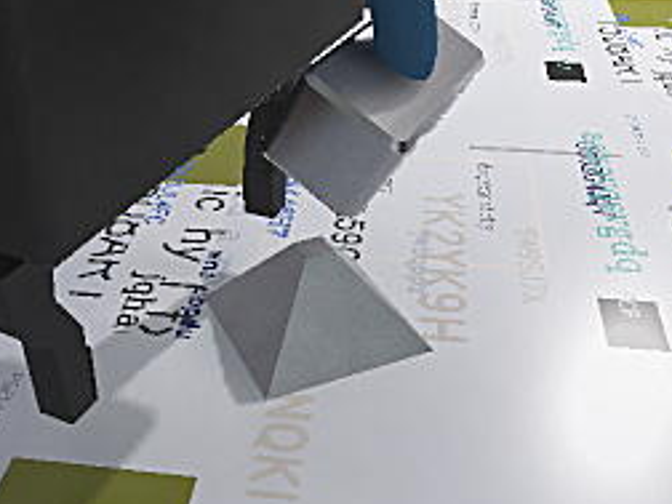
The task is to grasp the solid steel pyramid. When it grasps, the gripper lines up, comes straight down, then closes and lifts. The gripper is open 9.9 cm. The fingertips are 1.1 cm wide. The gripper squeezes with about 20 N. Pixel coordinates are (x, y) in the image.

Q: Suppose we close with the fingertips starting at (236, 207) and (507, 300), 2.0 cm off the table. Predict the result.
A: It slips out of the fingers as they lift.
